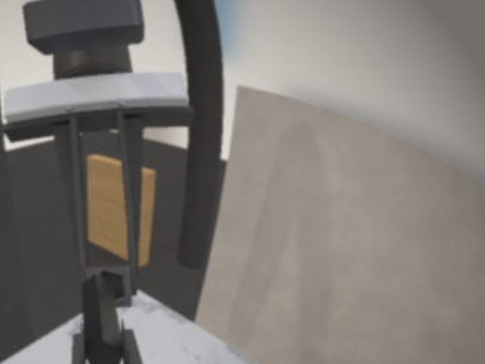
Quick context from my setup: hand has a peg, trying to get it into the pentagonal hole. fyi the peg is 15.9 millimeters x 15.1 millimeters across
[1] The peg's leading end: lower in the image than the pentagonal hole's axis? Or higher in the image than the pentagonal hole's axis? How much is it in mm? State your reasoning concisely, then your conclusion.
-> Leading end at x=96, y=287, pentagonal hole at x=109, y=287
Gap along the axis ≈ 3.5 mm
Pushed straight in, it lands at x=97, y=287
Its miss has a component of 0.3 px toward the top of the picture
Scale that way ≈ 1.78 px/mm
Offset = 0.3 / 1.78 = 0.2 mm
=> 0.2 mm higher
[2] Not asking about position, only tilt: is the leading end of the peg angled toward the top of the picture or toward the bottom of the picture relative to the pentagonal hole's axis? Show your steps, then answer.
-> Leading end at x=96, y=287
50 mm back along its center line: x=102, y=336
If it were straight, that would be at x=87, y=286
The difference has a component of 50.3 px toward the bottom of the picture
At about 2.39 px/mm, that's 50.3 / 2.39 = 21.0 mm
Its rear end leans asin(21.0 / 50) = 25° that way, so its leading end points toward the top of the picture
=> up
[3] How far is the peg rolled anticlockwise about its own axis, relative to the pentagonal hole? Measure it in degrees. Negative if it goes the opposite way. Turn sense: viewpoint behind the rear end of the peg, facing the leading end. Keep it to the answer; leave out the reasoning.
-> -18
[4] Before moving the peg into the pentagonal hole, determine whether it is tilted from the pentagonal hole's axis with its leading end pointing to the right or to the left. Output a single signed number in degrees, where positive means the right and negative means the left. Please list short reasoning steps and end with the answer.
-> Leading end at x=96, y=287
50 mm back along its center line: x=102, y=336
If it were straight, that would be at x=87, y=286
The difference has a component of 14.4 px to the right
At about 2.39 px/mm, that's 14.4 / 2.39 = 6.0 mm
Its rear end leans asin(6.0 / 50) = 7° that way, so its leading end points to the left
=> -7
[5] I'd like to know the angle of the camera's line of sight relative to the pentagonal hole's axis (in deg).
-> 2
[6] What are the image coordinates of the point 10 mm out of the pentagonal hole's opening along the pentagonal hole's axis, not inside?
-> x=108, y=287
